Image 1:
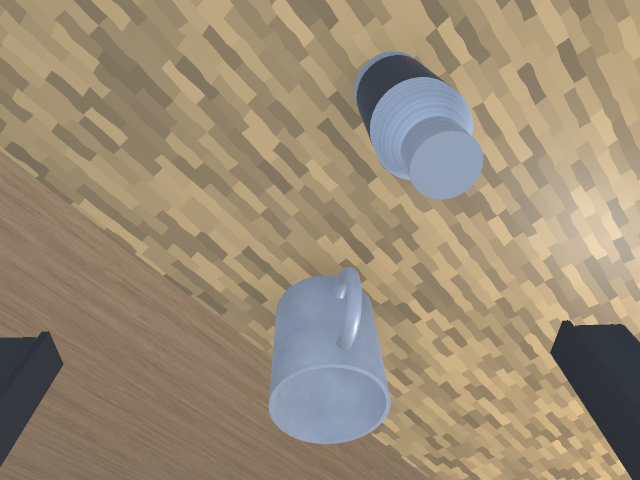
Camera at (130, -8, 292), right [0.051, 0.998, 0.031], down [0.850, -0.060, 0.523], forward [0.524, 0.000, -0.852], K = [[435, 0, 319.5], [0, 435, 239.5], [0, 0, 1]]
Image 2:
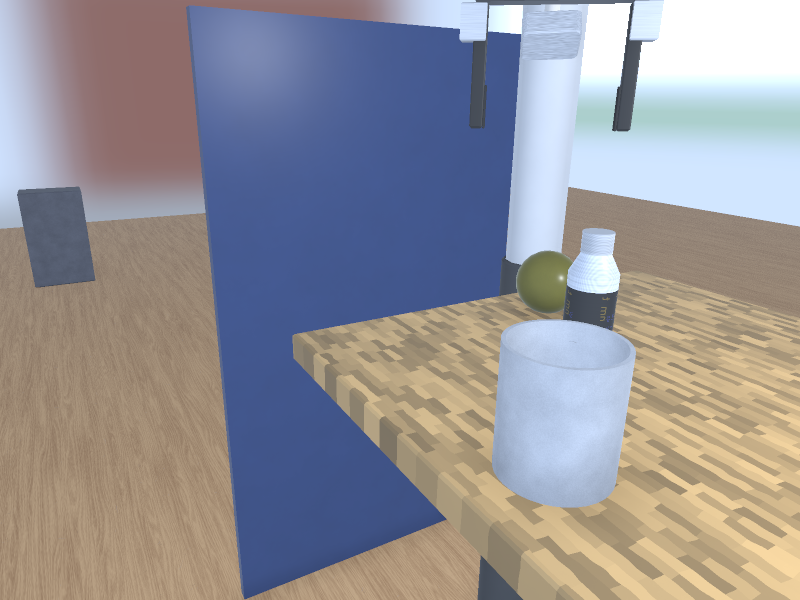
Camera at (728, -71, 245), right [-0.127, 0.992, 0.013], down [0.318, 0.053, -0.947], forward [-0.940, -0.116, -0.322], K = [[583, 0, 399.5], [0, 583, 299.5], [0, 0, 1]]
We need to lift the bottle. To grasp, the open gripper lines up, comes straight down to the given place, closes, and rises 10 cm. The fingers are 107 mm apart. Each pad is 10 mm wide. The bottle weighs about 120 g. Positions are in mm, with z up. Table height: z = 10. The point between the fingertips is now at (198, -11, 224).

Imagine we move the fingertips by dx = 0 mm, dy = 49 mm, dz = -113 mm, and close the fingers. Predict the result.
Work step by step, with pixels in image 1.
Open fingertips: (295, 150) and (539, 147)
Their height above the table: 101 mm
Way in: clear.
The fingers overlap it by 26 mm from their tips.
Width at the pads: 33 mm
Once gripped, the pads press on it about 25° from head-on.
Weight: about 120 g
Center of mass: (408, 114), 2 mm horizontally from the middle of where it's gripped
The pads can hold that.
Answer: It's held firmly, and lifts cleanly.

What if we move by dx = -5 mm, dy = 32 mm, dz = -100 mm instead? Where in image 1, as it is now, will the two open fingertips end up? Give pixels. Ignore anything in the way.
(253, 150) and (516, 147)

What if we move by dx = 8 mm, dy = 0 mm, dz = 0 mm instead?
(71, 373) and (546, 362)
